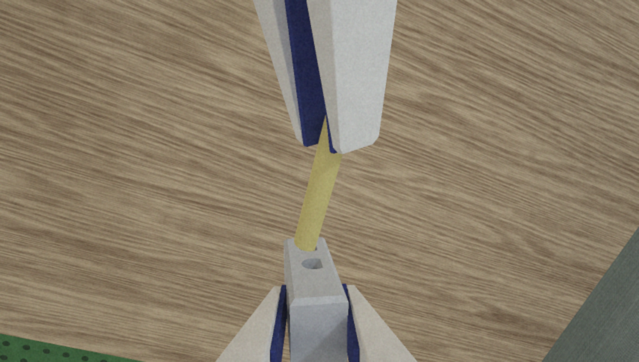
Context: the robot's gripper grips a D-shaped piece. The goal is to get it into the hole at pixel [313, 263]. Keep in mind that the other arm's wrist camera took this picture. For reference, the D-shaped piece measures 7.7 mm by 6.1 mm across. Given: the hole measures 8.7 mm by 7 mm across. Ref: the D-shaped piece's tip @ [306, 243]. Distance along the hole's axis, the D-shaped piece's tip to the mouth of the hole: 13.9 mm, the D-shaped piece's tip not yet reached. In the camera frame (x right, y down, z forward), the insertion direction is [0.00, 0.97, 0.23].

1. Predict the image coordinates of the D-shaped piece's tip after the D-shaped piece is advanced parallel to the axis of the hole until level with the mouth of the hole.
[306, 285]
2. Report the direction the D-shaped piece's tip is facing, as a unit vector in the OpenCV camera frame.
[-0.23, 0.84, 0.50]
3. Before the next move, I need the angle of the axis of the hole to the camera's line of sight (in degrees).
64°
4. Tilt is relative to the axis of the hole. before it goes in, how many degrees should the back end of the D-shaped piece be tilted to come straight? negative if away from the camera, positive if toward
-18°
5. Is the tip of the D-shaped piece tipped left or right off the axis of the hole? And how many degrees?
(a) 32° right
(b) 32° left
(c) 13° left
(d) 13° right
c
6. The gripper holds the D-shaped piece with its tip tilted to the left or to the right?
The tip is tilted to the left.
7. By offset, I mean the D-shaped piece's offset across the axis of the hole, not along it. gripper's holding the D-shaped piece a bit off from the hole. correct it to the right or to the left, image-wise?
to the right
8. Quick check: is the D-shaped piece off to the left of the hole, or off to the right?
It's off to the left.
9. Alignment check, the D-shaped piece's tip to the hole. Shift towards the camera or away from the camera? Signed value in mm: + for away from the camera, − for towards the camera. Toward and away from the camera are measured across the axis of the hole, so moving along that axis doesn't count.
15.3
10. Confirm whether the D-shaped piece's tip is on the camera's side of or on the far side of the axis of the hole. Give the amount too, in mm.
camera's side, 15.3 mm
